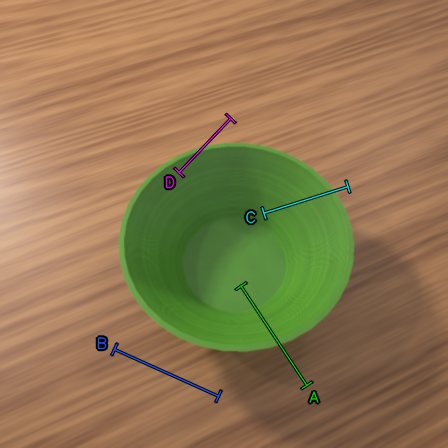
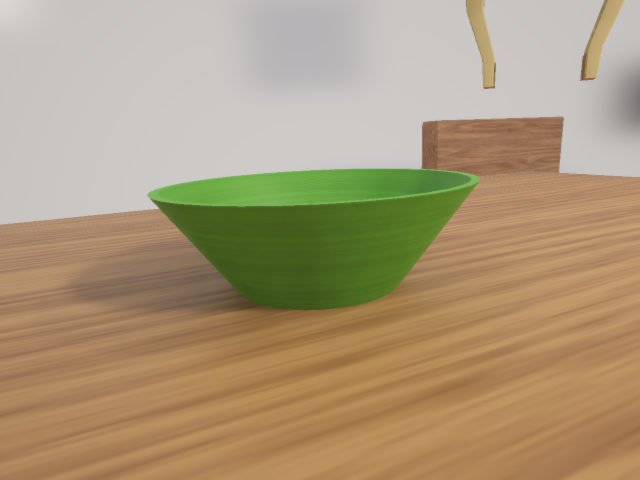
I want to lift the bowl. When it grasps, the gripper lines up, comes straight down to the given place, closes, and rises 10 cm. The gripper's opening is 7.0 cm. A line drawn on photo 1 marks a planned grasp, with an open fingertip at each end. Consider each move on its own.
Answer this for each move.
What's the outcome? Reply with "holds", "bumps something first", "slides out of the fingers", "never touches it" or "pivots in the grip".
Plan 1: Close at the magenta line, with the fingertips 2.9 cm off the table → bumps something first
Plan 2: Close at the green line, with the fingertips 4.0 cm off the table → pivots in the grip
